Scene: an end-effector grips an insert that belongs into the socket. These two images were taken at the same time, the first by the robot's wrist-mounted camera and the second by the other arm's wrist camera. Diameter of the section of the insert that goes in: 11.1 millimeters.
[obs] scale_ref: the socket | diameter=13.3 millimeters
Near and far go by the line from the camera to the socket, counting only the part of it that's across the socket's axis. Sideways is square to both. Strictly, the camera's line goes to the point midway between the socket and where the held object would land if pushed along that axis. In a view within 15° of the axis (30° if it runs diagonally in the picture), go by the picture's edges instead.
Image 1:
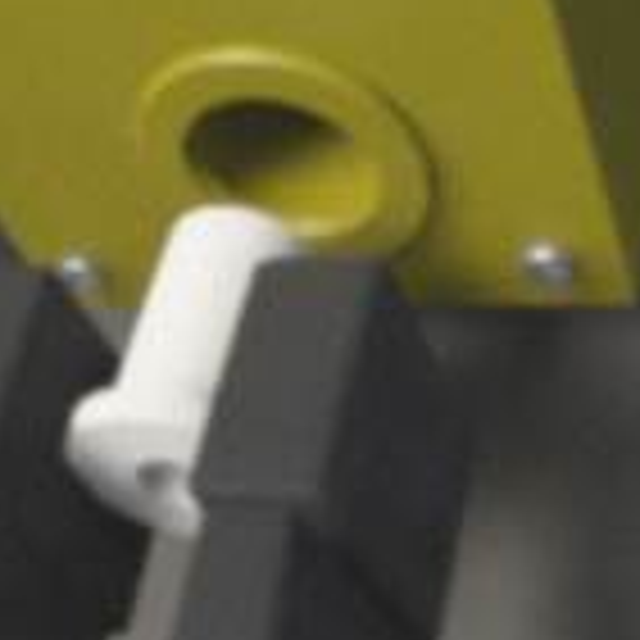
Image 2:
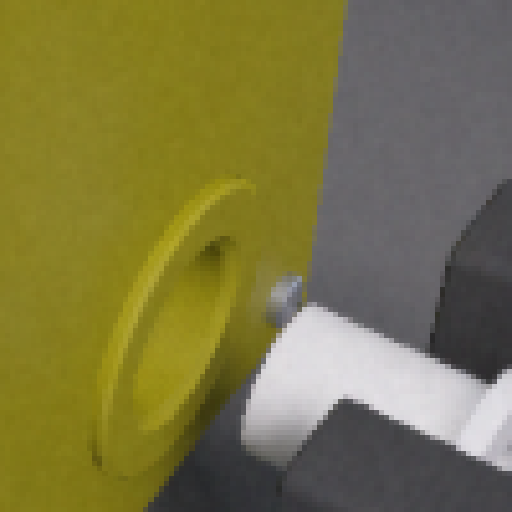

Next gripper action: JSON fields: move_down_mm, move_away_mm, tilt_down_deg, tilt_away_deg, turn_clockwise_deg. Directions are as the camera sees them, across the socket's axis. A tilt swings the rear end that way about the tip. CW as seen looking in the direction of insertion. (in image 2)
{"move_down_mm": 0.0, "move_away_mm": 0.0, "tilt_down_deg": 0, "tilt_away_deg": 0, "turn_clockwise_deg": 0}
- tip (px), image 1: (248, 260)
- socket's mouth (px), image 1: (280, 170)
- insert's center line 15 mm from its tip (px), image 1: (185, 453)
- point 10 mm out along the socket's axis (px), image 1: (240, 285)
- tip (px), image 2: (281, 379)
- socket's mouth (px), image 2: (186, 336)
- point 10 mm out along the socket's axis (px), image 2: (305, 391)
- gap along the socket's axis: 8.0 mm
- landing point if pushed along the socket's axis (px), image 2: (186, 335)
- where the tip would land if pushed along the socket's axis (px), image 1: (280, 170)
